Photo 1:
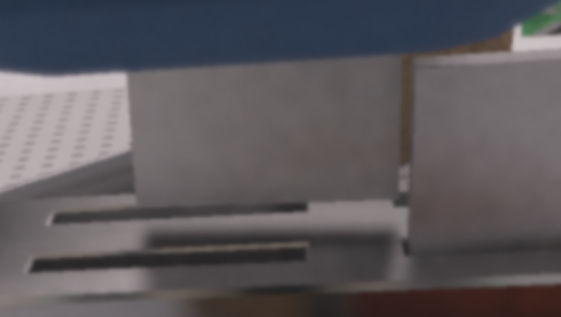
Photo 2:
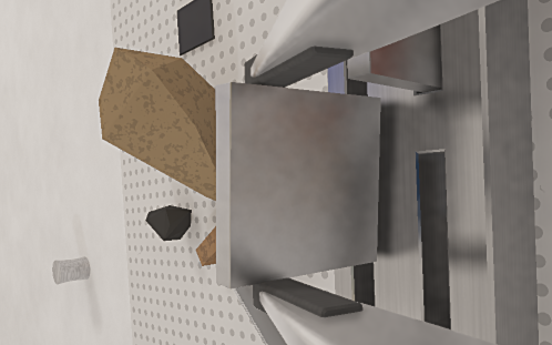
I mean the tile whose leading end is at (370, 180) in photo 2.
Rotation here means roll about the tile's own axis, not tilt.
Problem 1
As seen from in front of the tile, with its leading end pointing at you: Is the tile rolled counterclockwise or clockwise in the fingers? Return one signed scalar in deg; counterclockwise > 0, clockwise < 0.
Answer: +5
